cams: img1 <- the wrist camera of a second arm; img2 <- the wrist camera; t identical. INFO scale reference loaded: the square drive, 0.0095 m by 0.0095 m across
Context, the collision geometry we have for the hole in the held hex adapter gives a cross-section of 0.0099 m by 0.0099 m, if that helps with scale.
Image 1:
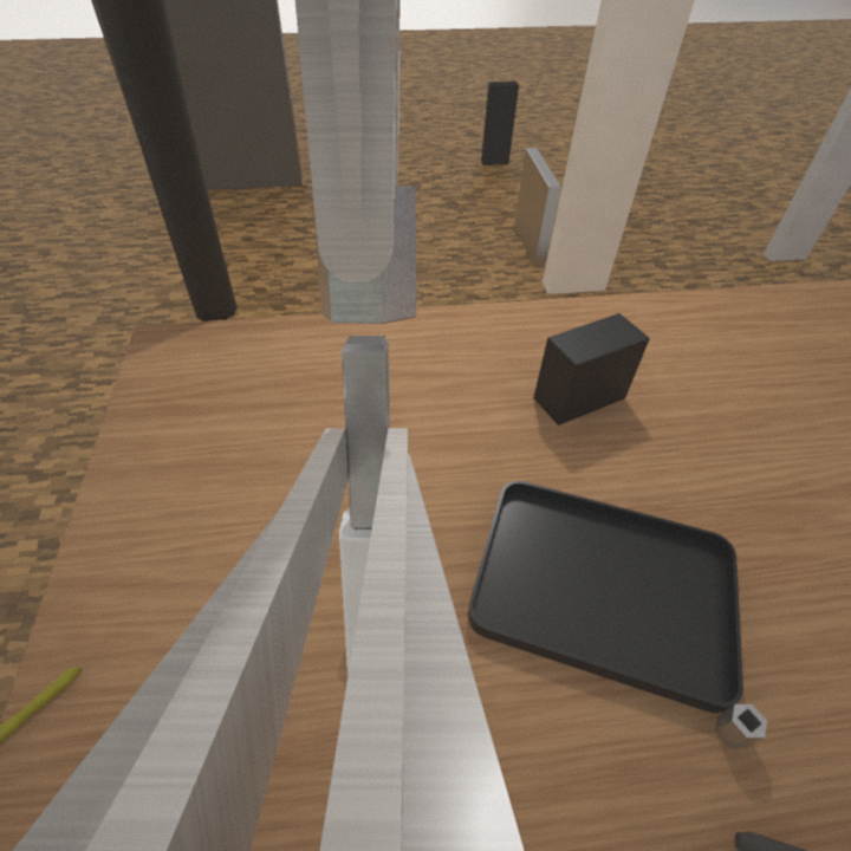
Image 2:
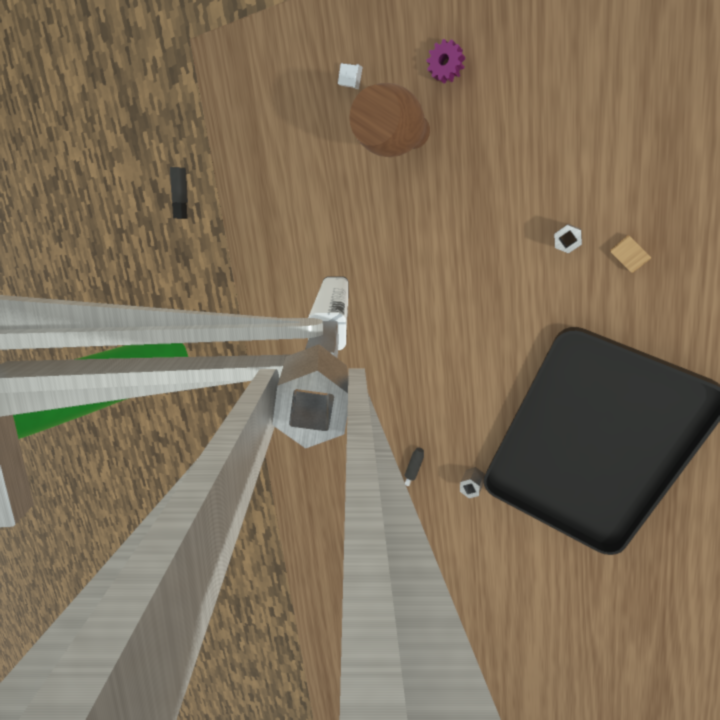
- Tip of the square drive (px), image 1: (365, 339)
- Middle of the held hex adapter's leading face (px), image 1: (368, 316)
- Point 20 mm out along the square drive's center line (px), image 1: (362, 241)
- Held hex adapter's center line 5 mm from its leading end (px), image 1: (367, 292)
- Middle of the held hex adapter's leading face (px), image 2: (314, 377)
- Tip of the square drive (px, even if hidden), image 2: (319, 369)
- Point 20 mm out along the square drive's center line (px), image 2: (313, 393)
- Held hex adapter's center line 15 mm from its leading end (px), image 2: (312, 395)
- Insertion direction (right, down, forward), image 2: [0.01, -0.30, 0.95]
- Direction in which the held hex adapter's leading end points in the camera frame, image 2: [-0.04, -0.29, 0.96]
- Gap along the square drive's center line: 5 mm
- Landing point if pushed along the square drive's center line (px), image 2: (315, 371)
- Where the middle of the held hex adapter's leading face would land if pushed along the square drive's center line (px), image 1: (369, 340)
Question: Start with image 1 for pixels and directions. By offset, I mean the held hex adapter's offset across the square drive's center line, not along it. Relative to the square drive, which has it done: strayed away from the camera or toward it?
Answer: toward
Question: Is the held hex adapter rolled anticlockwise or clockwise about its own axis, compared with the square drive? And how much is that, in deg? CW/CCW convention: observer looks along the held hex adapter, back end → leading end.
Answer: 9.9 degrees clockwise
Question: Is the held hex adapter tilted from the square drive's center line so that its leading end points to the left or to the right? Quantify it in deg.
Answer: 0.4 degrees right
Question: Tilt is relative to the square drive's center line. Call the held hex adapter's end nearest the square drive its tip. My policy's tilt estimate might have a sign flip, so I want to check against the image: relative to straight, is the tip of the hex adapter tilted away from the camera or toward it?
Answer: The tip is tilted toward the camera.
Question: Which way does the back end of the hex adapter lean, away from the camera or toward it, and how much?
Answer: Away from the camera, 3.0 degrees.
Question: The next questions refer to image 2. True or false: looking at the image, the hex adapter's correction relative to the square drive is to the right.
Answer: True
